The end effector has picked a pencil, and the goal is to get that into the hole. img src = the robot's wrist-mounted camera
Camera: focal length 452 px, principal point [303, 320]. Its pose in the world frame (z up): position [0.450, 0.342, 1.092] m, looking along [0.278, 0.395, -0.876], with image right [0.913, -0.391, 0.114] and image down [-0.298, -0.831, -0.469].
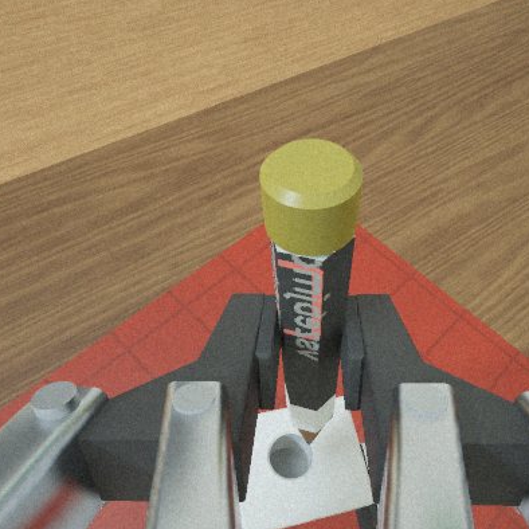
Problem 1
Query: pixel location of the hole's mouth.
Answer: [291, 455]

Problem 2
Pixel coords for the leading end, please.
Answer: [309, 442]

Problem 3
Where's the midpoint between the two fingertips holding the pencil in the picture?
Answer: [310, 320]

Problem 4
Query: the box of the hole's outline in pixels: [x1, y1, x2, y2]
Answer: [269, 433, 313, 478]

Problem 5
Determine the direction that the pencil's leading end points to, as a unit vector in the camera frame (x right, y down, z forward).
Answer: [0.01, 0.55, 0.84]

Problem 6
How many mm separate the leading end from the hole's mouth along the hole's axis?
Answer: Unclear when looking along the axis: about 0 to 13 mm. A look from the side would help.

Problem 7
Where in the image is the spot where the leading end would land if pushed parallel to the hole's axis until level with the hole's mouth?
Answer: [307, 446]

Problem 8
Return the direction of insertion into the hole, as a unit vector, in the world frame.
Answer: [0.01, 0.02, -1.00]

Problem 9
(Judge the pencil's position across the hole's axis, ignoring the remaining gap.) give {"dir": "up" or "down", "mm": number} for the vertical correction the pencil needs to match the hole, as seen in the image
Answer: {"dir": "down", "mm": 2.5}

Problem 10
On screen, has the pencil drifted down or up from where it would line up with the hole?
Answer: Up

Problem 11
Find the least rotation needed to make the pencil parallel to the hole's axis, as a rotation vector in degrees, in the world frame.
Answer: [9, 4, 0]

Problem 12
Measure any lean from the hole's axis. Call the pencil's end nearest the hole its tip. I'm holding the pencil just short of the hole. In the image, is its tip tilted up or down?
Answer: Down

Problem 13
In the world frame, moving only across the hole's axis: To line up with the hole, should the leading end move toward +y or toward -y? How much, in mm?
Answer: -y, 0.6 mm
